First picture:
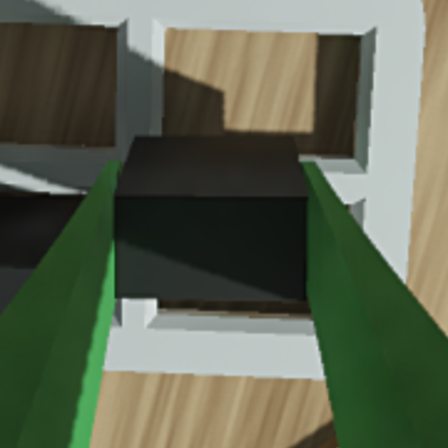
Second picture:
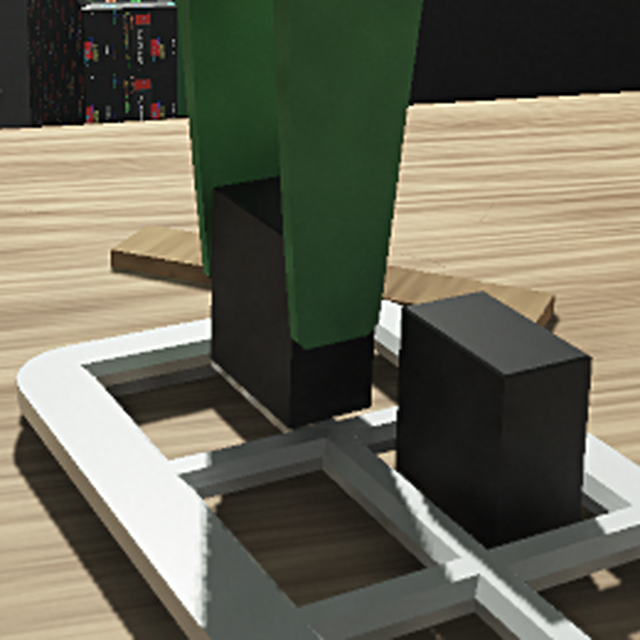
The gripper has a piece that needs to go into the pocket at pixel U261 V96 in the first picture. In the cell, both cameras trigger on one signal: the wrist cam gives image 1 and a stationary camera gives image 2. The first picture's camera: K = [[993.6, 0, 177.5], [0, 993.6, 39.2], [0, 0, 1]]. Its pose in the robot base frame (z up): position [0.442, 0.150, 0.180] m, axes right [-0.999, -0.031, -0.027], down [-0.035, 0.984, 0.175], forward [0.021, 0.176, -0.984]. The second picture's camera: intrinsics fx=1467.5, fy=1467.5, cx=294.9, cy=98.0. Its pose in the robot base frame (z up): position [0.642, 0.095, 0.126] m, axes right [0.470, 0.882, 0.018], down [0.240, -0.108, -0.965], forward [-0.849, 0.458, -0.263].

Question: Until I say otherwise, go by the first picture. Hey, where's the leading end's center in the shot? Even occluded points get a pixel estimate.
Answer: [214, 178]
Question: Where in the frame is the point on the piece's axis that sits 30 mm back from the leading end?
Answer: [210, 242]
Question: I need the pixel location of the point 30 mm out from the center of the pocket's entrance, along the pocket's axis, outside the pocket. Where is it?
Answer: [272, 144]
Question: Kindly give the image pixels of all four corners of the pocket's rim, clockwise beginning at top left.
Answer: [164, 29], [364, 36], [356, 163], [160, 155]
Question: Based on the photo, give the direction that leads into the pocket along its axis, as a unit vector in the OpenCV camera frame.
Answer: [0.03, -0.18, 0.98]
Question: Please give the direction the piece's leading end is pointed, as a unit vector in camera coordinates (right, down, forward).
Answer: [0.05, -0.17, 0.98]
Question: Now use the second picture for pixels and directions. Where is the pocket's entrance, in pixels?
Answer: [192, 394]
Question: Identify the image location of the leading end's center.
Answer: [288, 384]
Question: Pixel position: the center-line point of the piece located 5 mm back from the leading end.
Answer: [289, 358]
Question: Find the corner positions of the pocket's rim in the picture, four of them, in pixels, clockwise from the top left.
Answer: [94, 366], [209, 343], [298, 423], [171, 453]
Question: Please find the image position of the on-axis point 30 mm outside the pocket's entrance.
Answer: [192, 230]
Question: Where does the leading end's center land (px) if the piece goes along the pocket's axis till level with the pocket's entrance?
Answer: [287, 395]
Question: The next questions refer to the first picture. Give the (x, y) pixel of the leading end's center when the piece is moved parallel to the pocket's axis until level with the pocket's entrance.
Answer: [214, 175]
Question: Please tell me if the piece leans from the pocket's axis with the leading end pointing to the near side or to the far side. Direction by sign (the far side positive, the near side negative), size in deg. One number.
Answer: 0
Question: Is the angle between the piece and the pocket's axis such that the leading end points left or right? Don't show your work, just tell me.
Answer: right
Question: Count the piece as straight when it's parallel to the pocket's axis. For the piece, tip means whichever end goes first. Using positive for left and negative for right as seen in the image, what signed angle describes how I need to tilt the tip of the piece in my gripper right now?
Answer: 2°
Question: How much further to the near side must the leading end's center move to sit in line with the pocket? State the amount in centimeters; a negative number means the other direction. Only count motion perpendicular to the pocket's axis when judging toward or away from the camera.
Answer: 1.32
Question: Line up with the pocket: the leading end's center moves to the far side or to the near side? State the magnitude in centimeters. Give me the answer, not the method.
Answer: near side, 1.32 cm
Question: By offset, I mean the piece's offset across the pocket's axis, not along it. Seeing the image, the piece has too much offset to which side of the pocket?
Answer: The left
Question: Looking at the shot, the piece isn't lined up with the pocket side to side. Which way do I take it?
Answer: Right
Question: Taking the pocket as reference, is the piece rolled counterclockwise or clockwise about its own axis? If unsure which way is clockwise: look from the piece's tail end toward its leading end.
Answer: counterclockwise
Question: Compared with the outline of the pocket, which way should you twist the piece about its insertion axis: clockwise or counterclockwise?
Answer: Twist it clockwise.
